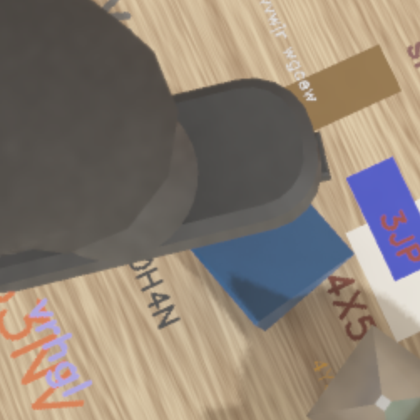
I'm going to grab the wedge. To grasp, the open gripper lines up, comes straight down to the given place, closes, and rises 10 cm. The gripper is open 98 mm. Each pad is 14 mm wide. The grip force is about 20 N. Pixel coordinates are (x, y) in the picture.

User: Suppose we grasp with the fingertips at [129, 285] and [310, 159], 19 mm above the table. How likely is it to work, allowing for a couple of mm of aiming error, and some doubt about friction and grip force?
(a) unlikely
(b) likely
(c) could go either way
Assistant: a
